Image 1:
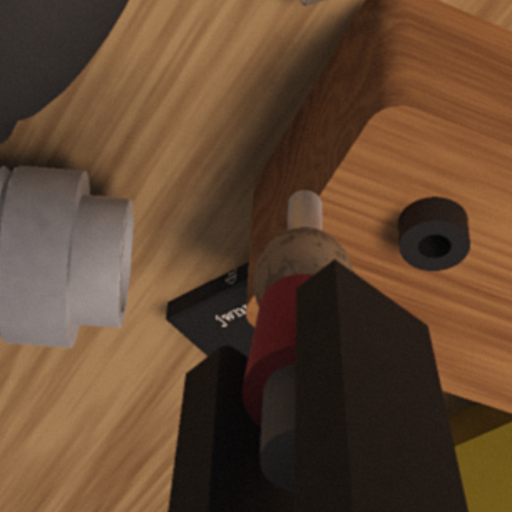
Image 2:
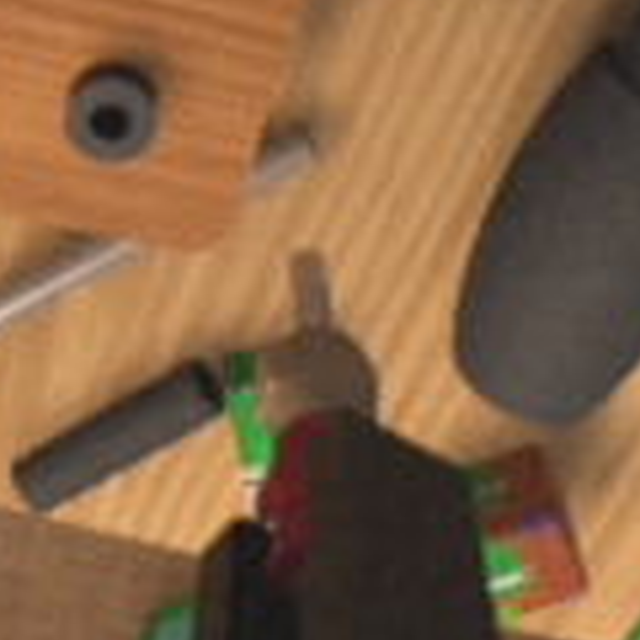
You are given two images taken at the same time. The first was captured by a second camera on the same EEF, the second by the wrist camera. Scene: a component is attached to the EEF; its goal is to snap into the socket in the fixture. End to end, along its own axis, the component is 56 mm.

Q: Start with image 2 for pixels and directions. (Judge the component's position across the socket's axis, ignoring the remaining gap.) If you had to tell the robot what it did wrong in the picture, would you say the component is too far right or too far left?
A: I'd say it's too far right.
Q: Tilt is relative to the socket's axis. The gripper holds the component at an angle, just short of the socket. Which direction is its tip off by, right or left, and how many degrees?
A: Left, 2 degrees
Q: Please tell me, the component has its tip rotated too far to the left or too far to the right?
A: Too far to the left.
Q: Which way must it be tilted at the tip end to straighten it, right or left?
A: right
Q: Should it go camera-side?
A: Yes.
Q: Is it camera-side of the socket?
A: No.
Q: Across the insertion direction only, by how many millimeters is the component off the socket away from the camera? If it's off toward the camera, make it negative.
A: +13.9 mm
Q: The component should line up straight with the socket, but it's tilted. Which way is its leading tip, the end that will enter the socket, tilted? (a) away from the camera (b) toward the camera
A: b
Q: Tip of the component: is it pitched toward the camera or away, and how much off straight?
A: Toward, 12°
